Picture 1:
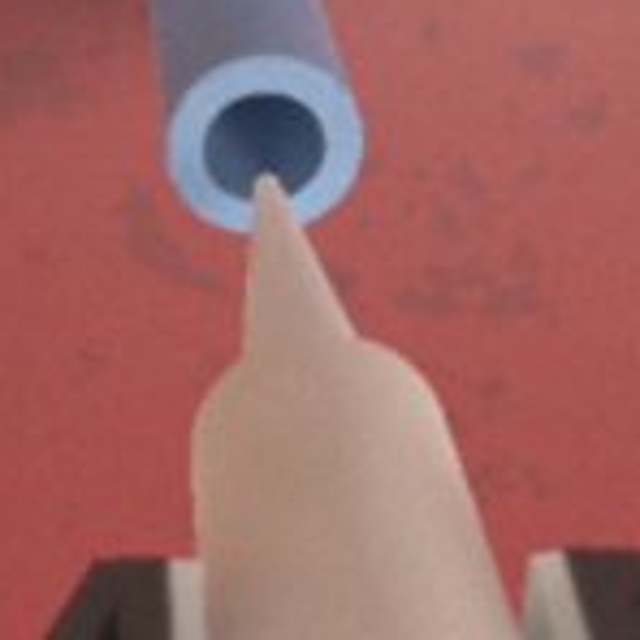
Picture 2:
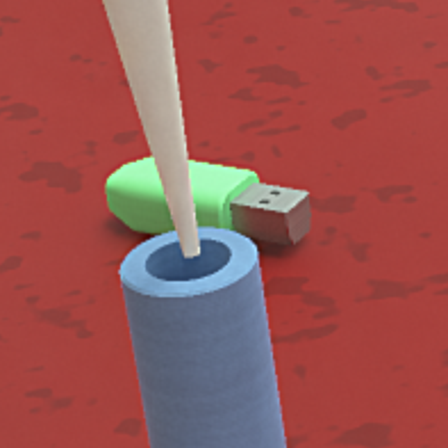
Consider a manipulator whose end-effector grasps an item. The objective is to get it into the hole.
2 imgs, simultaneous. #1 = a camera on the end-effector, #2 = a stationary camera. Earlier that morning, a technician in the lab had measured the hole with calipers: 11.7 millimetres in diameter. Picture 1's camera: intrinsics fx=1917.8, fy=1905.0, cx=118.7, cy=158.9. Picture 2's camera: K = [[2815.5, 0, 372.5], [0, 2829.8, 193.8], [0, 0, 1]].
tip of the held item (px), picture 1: [266, 185]
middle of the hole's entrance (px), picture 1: [264, 148]
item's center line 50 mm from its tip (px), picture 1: [313, 421]
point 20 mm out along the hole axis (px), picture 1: [286, 248]
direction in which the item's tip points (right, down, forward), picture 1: [0.01, -0.31, 0.95]
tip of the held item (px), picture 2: [192, 253]
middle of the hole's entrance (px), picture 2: [188, 259]
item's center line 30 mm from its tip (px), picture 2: [144, 39]
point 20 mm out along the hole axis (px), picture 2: [166, 124]
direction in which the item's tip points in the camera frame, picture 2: [0.18, 0.92, 0.35]
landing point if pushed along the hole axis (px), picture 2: [194, 268]
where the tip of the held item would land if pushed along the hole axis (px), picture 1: [263, 175]
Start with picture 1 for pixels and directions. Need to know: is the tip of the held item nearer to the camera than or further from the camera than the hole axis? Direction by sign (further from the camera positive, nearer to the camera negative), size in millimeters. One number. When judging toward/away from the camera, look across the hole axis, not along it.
+2.8
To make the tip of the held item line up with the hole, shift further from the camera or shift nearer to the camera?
nearer
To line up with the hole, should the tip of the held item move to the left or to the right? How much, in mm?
right, 0.6 mm
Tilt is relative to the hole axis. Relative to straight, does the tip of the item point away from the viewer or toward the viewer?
away
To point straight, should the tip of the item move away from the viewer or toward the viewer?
toward
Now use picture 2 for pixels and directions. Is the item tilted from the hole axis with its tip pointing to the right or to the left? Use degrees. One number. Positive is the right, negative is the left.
+3.3
